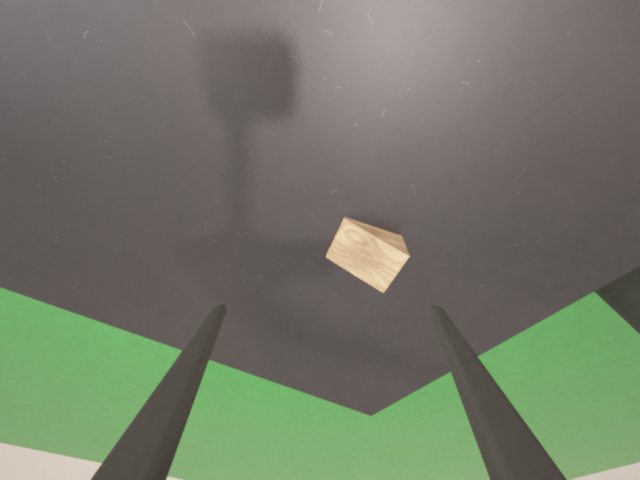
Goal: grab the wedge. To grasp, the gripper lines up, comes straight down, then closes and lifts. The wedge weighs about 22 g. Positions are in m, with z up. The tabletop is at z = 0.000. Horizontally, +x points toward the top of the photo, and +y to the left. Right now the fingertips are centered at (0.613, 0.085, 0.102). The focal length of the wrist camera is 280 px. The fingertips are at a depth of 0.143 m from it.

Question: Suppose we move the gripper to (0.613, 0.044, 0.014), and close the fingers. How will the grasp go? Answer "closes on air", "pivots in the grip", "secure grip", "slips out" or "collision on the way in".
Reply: closes on air

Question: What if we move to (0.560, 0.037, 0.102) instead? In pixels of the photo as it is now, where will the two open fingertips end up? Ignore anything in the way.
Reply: (319, 366) and (488, 368)

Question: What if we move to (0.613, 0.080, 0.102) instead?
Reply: (234, 308) and (438, 309)

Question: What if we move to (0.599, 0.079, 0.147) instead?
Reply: (213, 417) and (469, 420)
